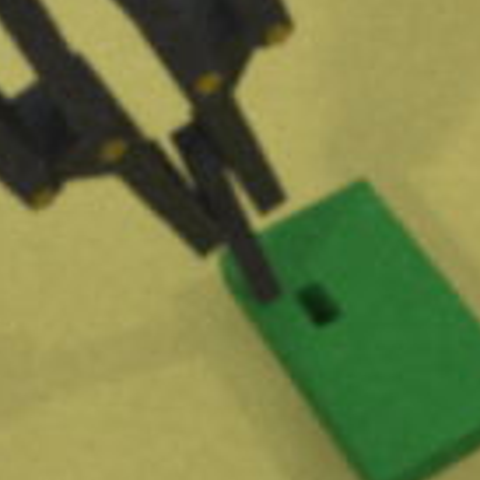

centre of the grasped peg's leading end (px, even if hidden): (262, 285)
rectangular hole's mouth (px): (318, 304)
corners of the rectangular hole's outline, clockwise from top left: (291, 293), (317, 279), (344, 315), (318, 330)
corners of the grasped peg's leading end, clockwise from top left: (243, 276), (261, 264), (282, 294), (263, 306)
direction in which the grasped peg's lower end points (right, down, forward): [0.16, 0.39, 0.91]
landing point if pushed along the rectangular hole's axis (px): (263, 290)

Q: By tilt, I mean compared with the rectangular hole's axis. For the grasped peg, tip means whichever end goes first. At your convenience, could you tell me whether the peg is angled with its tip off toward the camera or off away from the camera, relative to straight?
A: Away

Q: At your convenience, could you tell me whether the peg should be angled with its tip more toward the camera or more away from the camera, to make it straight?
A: Toward

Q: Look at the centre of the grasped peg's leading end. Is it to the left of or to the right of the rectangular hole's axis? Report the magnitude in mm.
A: 13 mm left

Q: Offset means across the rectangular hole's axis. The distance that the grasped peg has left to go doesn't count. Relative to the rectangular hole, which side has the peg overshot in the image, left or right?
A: Left

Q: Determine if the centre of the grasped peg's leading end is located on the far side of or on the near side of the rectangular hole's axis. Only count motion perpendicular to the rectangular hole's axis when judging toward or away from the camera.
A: far side

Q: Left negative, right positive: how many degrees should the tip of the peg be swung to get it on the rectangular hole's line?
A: -9°

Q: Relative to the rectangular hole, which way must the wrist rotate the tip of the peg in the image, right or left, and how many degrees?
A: Left, 9 degrees

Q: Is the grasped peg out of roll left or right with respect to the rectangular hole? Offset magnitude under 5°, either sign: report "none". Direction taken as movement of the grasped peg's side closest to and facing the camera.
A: none
